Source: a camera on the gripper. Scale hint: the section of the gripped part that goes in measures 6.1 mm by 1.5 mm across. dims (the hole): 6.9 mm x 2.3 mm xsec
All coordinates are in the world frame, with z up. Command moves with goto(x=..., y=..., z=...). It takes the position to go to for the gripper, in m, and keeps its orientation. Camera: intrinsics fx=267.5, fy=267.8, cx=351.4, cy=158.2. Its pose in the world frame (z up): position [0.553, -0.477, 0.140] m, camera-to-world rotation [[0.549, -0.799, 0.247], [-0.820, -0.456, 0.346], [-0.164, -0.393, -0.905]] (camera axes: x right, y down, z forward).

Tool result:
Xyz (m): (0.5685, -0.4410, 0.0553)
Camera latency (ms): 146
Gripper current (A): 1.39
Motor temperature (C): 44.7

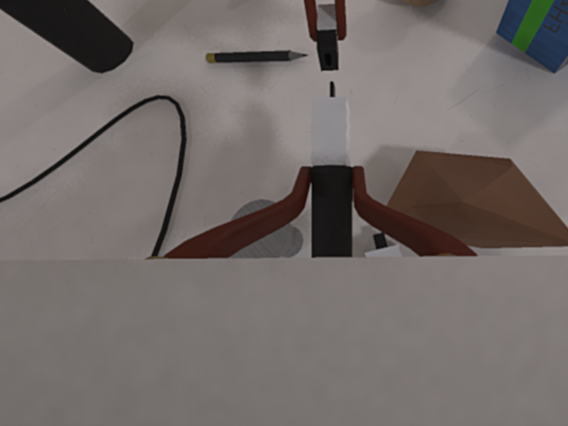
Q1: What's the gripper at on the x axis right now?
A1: 0.5685 m
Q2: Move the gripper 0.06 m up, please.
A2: goto(x=0.5685, y=-0.4410, z=0.1153)
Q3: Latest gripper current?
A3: 1.39 A
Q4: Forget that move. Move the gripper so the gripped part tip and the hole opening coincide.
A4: goto(x=0.5764, y=-0.4334, z=0.0559)
